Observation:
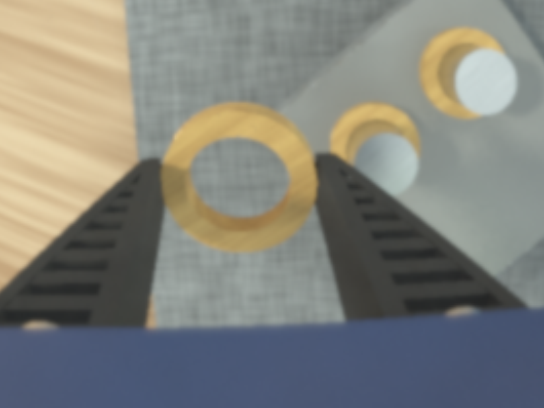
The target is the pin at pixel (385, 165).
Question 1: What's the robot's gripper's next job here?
Swing the held spacer's rear end 8° up in the image, pivoting on its leading end. Shift the held spacer 38 mm right and 11 mm down in the image. Then slide it straight on.
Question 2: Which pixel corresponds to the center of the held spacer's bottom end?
(240, 173)
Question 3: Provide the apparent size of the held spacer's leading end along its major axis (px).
149 px
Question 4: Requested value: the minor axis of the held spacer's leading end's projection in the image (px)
134 px
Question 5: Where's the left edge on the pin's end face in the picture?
(353, 163)
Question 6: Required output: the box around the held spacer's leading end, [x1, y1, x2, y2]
[166, 101, 315, 237]
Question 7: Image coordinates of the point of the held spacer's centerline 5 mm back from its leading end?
(238, 184)
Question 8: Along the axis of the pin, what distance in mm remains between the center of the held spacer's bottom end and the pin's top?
53 mm
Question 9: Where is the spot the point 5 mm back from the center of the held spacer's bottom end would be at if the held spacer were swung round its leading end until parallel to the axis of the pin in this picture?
(238, 181)
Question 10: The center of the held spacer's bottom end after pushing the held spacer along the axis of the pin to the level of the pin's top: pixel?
(254, 120)
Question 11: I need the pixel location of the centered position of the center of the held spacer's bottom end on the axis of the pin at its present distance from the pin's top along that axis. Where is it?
(426, 236)
